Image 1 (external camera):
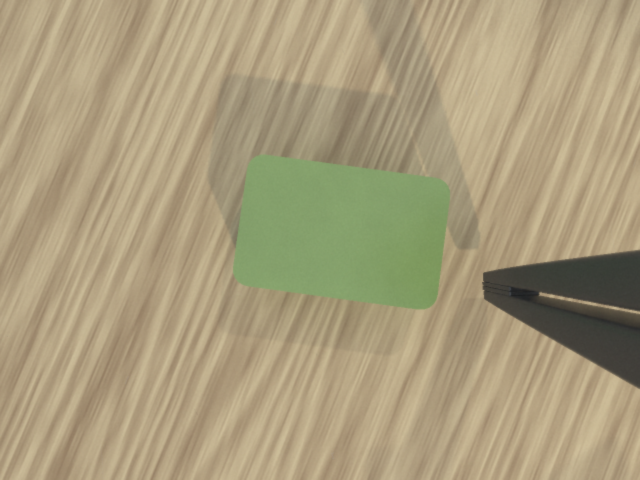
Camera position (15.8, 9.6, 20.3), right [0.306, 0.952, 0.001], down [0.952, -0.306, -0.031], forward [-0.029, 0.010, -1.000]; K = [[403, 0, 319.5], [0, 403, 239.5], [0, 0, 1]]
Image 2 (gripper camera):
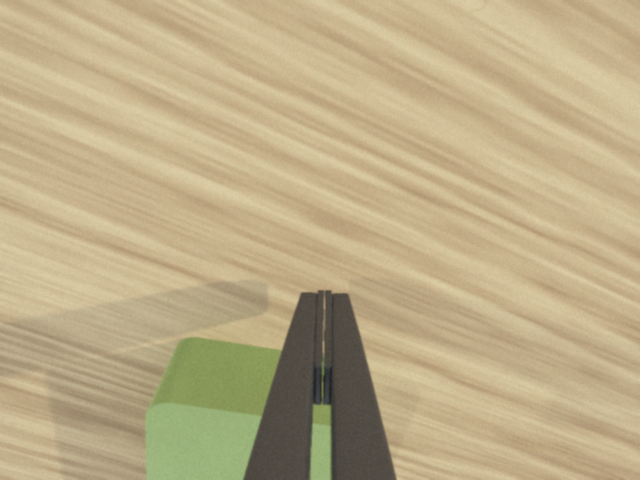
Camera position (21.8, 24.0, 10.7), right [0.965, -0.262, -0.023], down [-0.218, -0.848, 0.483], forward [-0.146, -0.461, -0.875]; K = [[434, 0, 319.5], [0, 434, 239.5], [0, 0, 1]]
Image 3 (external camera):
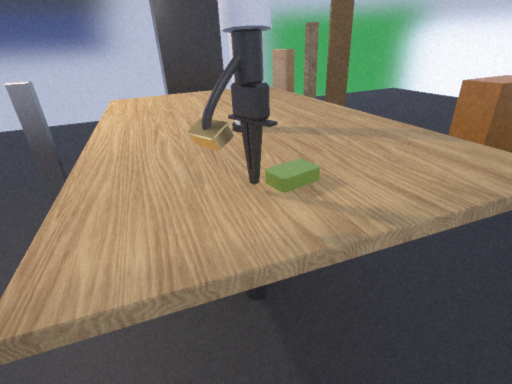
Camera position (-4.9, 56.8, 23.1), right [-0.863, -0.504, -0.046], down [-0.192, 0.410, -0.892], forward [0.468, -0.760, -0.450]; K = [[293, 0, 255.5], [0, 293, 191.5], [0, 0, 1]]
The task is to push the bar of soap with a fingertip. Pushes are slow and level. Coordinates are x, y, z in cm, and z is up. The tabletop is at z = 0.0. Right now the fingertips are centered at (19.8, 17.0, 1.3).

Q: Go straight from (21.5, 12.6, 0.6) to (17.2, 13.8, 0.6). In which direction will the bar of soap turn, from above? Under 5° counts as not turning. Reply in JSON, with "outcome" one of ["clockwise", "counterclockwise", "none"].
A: {"outcome": "counterclockwise"}
